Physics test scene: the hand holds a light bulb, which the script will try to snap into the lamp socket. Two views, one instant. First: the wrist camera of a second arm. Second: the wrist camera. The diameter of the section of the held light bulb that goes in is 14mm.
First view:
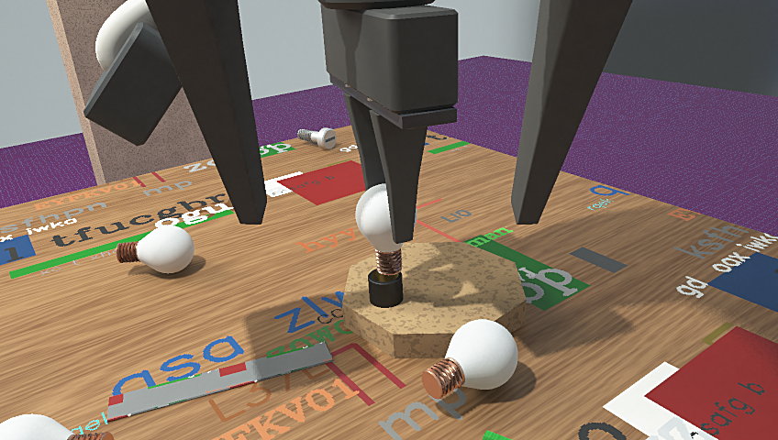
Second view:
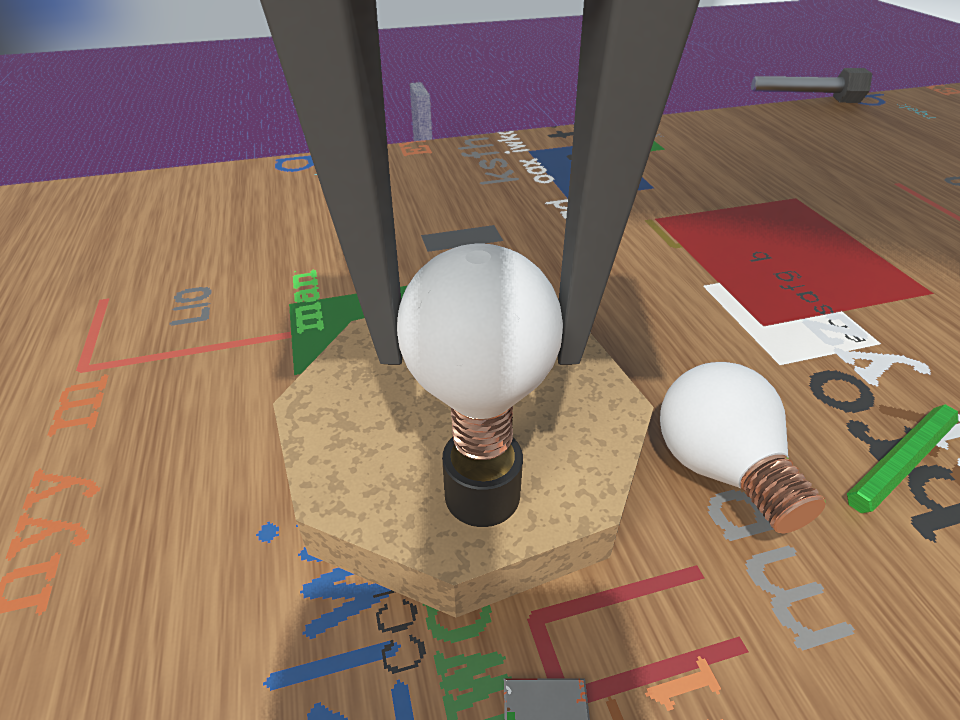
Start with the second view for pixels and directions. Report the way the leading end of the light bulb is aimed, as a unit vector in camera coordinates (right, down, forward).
[0.02, 0.75, 0.66]

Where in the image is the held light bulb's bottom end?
(482, 438)

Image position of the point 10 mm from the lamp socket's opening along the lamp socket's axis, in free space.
(482, 425)

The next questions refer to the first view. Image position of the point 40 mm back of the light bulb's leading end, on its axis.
(385, 200)

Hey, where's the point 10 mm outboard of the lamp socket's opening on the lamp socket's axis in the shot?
(383, 258)

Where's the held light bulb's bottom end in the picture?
(389, 269)

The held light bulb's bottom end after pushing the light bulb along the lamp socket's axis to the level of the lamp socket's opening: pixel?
(389, 273)

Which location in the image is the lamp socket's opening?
(384, 275)

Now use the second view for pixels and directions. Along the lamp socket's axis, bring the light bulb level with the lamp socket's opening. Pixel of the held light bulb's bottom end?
(482, 445)

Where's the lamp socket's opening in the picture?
(482, 455)

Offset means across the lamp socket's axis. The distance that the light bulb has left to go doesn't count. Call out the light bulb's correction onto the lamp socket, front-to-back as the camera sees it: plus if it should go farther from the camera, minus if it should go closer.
-3 mm

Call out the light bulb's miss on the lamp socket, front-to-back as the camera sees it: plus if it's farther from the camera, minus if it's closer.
+3 mm

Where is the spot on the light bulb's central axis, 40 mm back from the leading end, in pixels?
(479, 295)
